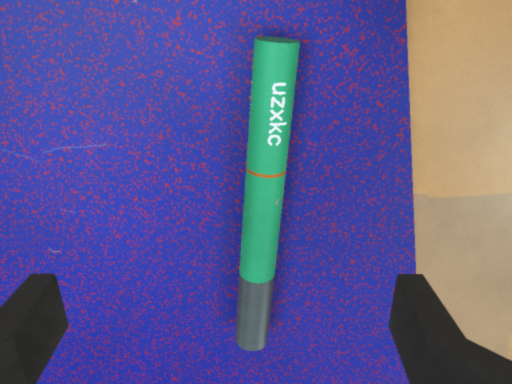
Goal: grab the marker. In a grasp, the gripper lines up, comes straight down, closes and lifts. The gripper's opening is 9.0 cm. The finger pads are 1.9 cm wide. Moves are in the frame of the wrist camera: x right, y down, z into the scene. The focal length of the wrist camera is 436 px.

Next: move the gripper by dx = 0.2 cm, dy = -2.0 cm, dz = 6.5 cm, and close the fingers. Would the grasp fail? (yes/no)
no

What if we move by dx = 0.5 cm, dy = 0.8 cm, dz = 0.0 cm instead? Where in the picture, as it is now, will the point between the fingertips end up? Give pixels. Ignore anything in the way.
(244, 330)

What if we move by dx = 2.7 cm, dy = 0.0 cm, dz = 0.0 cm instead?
(325, 301)

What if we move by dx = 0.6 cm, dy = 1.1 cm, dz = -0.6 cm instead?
(246, 349)

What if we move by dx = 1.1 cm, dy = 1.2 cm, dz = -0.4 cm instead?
(266, 349)
